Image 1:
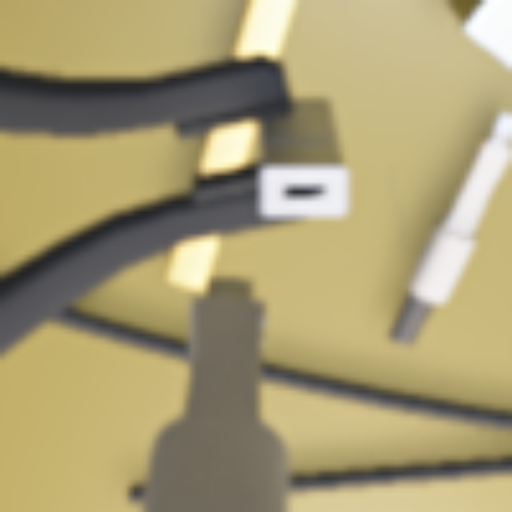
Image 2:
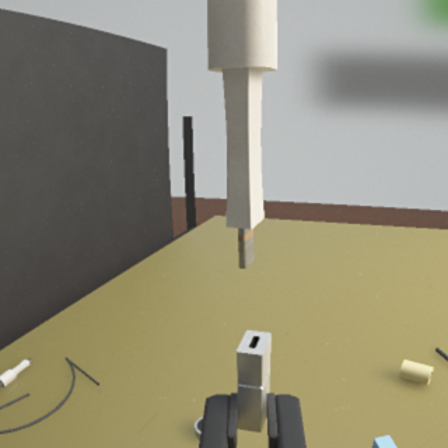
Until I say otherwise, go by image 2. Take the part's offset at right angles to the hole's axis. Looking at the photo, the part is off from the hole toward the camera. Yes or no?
Yes
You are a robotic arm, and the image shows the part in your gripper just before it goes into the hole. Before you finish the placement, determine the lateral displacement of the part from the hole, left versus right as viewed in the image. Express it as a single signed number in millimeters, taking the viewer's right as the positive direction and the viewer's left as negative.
-1.7 mm
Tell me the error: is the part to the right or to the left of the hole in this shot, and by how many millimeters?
To the left, 1.7 millimeters
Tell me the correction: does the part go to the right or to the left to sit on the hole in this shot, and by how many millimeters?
To the right, 1.7 millimeters
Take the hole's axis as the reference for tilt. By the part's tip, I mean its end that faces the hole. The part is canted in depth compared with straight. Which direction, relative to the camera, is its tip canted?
Away from the camera
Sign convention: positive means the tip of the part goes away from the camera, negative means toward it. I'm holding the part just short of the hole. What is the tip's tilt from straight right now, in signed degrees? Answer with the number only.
2
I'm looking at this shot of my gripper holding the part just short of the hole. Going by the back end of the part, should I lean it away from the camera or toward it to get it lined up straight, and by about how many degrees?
Away from the camera, 2°
